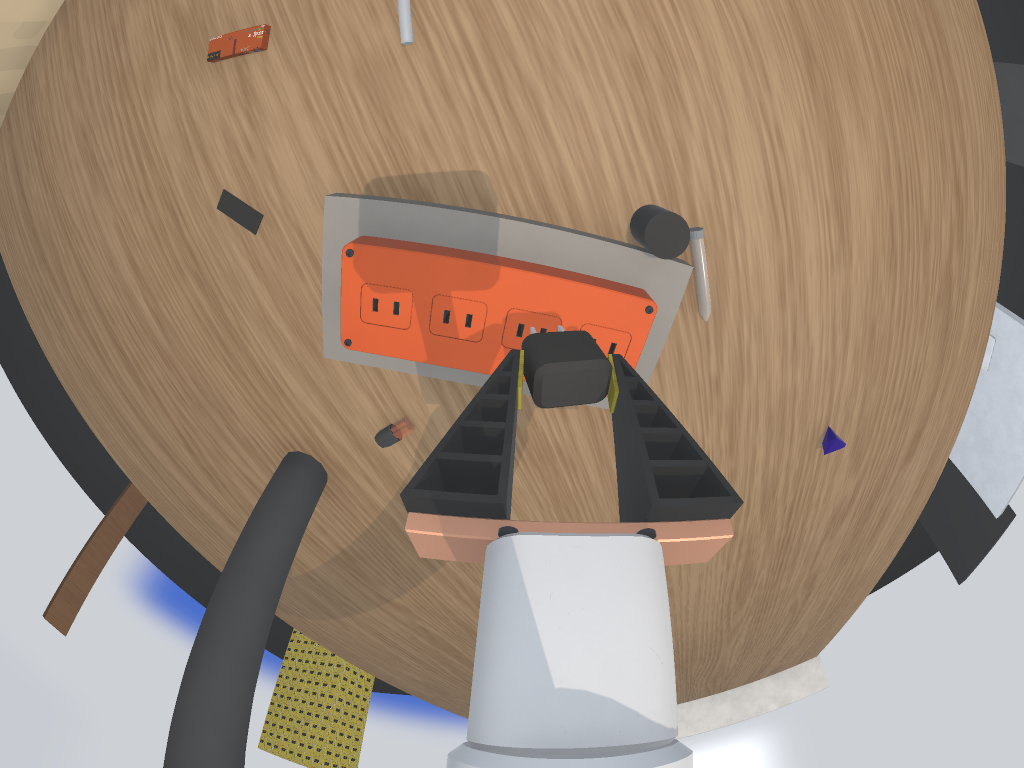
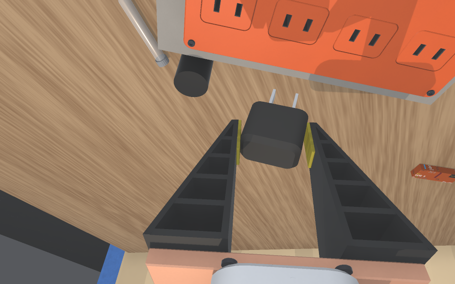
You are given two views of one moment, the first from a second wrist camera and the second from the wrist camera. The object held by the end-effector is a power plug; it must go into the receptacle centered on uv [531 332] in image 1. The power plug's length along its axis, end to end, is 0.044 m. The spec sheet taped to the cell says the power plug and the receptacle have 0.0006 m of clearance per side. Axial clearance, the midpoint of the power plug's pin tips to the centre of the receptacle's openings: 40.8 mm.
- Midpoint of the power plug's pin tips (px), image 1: (545, 332)
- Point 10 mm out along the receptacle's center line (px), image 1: (531, 340)
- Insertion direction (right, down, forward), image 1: [0.02, -0.53, 0.85]
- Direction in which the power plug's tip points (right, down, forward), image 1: [-0.17, -0.56, 0.81]
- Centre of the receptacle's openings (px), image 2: (297, 23)
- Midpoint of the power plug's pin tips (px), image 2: (285, 95)
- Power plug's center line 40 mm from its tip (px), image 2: (269, 148)
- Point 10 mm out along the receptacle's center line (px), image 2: (298, 33)
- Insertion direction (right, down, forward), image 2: [0.10, -0.81, 0.58]
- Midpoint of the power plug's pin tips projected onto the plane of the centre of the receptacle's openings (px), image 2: (284, 50)
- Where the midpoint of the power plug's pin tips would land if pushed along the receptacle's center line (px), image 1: (541, 300)
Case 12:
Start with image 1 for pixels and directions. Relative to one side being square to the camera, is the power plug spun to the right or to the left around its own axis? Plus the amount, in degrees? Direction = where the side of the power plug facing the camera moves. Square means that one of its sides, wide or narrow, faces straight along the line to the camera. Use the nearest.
Right, 27.9°
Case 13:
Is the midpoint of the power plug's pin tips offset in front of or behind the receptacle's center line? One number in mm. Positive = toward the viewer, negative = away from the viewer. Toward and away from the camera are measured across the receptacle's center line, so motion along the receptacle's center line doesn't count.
+18.7
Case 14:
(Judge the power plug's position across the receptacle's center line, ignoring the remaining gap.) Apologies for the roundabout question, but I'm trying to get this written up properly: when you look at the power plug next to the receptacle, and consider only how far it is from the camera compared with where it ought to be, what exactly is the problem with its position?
It's too close to the camera
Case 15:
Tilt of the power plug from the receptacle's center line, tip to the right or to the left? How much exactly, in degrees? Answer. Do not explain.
Left, 11.0°
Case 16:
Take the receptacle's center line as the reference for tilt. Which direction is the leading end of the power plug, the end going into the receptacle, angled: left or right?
left
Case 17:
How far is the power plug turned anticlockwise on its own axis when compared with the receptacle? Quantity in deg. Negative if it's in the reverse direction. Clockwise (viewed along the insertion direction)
+10.8
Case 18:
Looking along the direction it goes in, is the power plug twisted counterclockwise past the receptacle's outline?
Yes.
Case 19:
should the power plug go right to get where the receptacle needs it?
no
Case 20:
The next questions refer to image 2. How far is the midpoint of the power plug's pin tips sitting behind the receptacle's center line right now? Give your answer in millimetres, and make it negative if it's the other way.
+18.3
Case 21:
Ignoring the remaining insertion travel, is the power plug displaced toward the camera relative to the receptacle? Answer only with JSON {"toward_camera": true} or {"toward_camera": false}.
{"toward_camera": false}
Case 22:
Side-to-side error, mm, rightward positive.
-8.1 mm
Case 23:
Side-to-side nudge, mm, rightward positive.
8.1 mm
